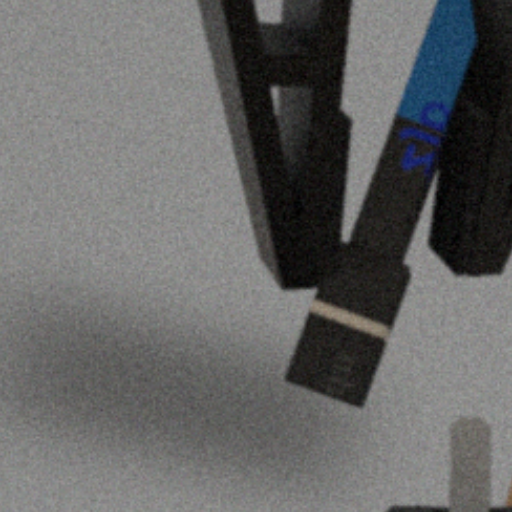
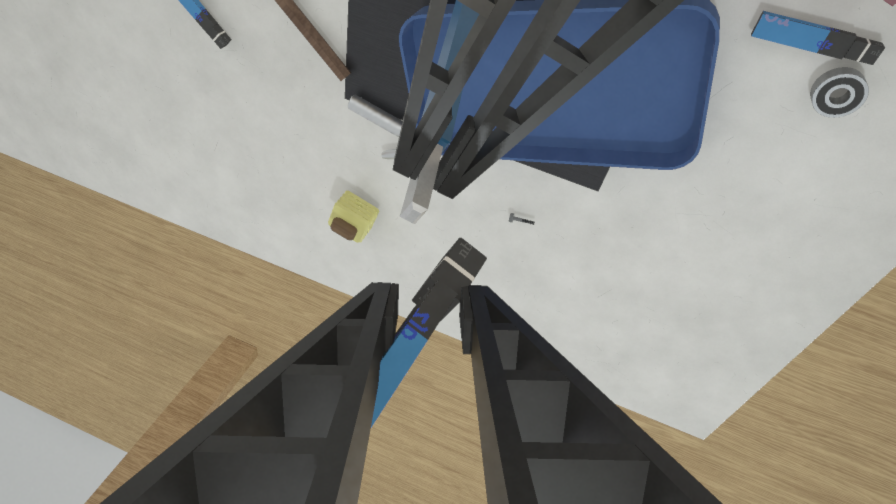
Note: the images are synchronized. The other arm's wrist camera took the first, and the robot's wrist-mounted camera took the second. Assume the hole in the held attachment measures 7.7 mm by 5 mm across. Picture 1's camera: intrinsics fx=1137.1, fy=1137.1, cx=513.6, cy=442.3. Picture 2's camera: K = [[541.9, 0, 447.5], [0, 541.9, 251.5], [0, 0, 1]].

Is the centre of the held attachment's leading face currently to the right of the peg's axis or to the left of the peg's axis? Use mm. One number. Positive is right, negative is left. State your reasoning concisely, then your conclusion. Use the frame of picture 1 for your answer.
Leading end at [324, 395], peg at [471, 417]
Gap along the axis ≈ 2.6 mm
Pushed straight on, it lands at [324, 416]
Its miss has a component of 147.1 px left
Scale that way ≈ 8.19 px/mm
Offset = 147.1 / 8.19 = 18.0 mm
So: -18.0

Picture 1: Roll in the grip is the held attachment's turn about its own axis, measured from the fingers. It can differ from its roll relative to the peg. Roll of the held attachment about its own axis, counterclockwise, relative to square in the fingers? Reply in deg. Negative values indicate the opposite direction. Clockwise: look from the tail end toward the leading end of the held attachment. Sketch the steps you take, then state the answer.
Across its leading end, its midline runs from [288, 382] to [360, 408]
Square in the fingers, that would run from [290, 382] to [358, 407]
So it's rolled about 26° clockwise
So: -26

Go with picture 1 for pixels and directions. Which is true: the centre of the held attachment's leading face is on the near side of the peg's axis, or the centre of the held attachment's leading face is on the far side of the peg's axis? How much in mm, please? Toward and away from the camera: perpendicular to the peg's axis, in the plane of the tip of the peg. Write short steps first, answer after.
Picture 1: leading end at [324, 395], peg at [471, 417]
Picture 2: leading end at [464, 258], peg at [412, 216]
Let g be the gap along the axis, d the offset away from picture 1's camera, and s the offset to the right in picture 1
s ≈ -17.9 mm
In picture 1 it looks 2.5 mm out along the axis: 1.0 g - 0.02 d = 2.5
In picture 2 it looks 7.5 mm out along the axis: 0.75 g + 0.64 d - 0.14 s = 7.5
Solving: g = 2.6 mm, d = 4.8 mm
So: far side, 4.8 mm

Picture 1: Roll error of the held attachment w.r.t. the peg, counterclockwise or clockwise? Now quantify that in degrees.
counterclockwise, 5°

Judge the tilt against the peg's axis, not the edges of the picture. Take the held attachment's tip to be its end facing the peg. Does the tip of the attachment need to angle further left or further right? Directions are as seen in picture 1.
Further right

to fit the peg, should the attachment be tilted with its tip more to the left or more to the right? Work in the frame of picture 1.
right
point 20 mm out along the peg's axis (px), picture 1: [473, 252]
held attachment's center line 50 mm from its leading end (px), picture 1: [463, 18]
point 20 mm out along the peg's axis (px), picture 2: [396, 277]
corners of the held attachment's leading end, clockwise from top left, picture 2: [460, 235], [488, 257], [467, 279], [441, 258]
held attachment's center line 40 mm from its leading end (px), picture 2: [391, 365]
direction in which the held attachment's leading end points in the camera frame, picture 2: [0.43, -0.59, 0.68]
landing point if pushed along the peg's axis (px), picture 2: [465, 250]

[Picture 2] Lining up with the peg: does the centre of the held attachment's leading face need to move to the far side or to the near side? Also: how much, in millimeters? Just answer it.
near side, 9.6 mm

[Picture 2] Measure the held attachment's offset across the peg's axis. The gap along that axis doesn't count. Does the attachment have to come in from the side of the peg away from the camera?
Yes

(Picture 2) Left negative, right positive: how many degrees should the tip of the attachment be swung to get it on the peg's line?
-18°

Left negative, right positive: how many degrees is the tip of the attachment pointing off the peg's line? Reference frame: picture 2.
18°
